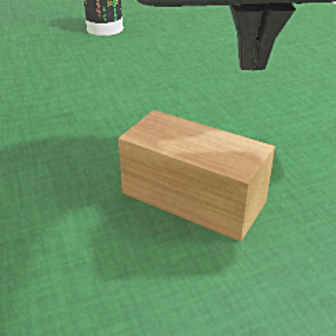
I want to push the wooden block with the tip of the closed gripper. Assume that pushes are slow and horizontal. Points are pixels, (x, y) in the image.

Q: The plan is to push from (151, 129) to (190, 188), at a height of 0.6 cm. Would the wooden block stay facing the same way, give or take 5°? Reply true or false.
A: false
